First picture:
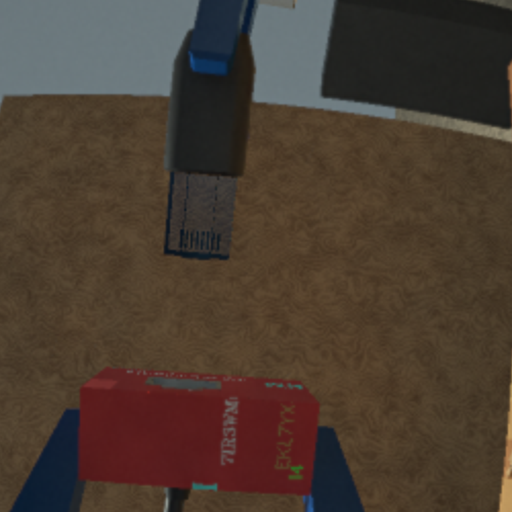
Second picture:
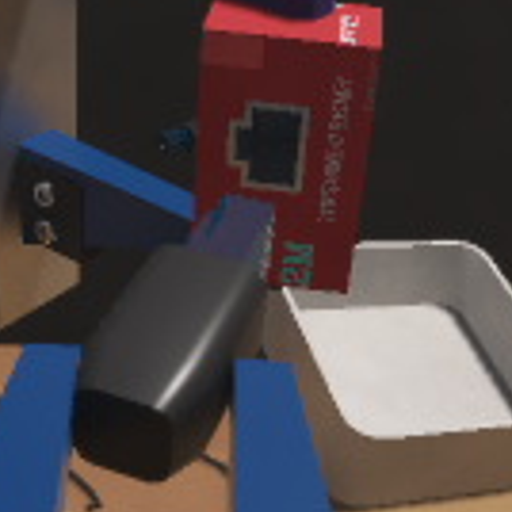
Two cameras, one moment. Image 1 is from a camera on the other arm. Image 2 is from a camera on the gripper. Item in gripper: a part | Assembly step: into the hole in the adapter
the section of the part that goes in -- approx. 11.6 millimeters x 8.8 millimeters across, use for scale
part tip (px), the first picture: (197, 254)
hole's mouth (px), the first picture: (183, 382)
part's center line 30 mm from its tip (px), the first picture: (213, 91)
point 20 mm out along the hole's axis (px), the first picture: (191, 276)
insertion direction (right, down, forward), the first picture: [-0.08, 0.98, 0.17]
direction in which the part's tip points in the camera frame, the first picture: [-0.10, 0.92, 0.37]
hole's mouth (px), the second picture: (274, 147)
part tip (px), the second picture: (247, 237)
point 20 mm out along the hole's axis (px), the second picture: (260, 216)
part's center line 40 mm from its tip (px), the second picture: (122, 435)
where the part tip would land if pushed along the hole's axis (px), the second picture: (265, 151)
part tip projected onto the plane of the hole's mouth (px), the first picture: (188, 384)
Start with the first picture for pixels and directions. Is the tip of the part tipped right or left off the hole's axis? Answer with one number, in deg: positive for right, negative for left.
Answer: 0
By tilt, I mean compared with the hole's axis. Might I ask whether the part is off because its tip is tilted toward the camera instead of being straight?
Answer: No
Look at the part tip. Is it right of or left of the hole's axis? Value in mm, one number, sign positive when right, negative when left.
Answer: 1
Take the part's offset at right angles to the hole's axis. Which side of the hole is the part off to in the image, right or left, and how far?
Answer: Right, 1 mm
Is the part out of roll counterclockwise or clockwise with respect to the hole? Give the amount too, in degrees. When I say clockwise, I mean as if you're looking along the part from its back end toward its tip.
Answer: clockwise, 2°
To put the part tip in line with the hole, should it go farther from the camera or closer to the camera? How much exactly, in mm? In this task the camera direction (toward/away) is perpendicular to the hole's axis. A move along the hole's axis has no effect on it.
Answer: farther, 1 mm
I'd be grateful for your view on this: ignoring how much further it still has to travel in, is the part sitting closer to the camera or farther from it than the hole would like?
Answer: closer
